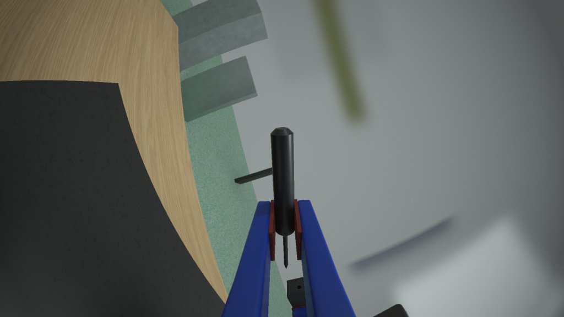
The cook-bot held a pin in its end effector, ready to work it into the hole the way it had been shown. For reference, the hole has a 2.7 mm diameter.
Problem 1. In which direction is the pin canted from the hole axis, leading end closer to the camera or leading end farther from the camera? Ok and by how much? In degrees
7° farther

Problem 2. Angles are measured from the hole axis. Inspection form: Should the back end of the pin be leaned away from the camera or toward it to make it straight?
The back end should be leaned 7° away from the camera.

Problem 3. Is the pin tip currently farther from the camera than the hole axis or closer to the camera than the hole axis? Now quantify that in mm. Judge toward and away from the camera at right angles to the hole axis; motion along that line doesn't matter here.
3.3 mm farther

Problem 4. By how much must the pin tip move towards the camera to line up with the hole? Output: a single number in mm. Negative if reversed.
3.3

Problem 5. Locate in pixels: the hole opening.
[299, 287]

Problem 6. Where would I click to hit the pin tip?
[286, 268]

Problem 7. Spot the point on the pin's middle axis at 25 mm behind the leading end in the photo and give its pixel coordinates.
[285, 234]

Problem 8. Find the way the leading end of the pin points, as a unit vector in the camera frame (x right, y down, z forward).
[0.03, 0.95, 0.31]

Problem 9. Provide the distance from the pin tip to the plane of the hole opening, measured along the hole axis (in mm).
15.7

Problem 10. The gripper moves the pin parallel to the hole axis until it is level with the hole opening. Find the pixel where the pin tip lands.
[294, 285]

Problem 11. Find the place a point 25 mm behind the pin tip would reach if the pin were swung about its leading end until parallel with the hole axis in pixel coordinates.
[271, 235]

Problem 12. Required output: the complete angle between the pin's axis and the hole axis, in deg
16

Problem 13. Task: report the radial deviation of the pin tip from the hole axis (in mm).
3.9
